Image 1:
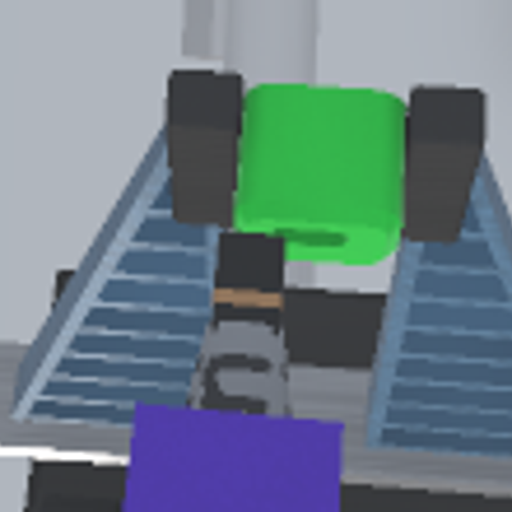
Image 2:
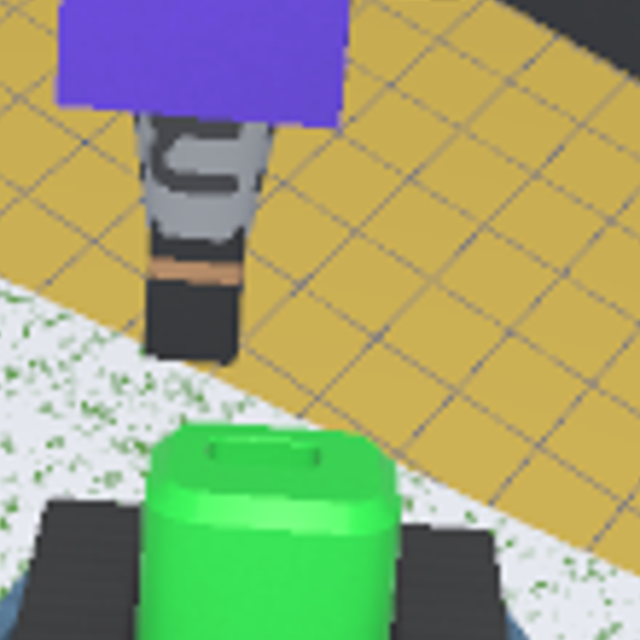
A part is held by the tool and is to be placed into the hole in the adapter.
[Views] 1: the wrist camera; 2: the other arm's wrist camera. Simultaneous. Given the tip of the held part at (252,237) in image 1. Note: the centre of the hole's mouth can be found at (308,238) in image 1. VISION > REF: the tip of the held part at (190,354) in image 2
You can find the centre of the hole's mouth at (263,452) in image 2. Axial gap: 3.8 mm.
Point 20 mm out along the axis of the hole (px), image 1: (297,413)
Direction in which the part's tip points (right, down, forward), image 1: [0.09, -0.88, 0.47]
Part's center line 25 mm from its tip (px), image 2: (209,40)
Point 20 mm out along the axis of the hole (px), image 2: (281,195)
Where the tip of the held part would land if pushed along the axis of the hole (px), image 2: (188,399)
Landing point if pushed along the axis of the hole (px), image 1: (255,205)

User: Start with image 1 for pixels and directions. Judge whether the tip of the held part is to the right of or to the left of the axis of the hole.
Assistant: Left

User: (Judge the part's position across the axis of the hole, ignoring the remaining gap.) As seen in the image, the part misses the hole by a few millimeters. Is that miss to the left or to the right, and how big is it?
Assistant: To the left, 6.0 mm

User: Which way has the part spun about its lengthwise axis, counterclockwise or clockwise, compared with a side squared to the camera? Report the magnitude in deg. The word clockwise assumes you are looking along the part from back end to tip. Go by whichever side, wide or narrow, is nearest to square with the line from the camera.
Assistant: Can't tell exactly from this view: probably between 14 deg clockwise and 18 deg counterclockwise. I'd look again from closer, or from another side.

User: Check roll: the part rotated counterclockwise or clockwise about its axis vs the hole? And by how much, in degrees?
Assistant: Can't tell exactly from this view: probably between 11 deg clockwise and 18 deg counterclockwise. I'd look again from closer, or from another side.

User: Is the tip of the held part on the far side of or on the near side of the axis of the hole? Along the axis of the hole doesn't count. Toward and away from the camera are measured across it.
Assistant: Near side

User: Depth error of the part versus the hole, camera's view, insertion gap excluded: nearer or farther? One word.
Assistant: nearer

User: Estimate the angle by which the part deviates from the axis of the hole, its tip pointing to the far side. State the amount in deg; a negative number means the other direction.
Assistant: 0
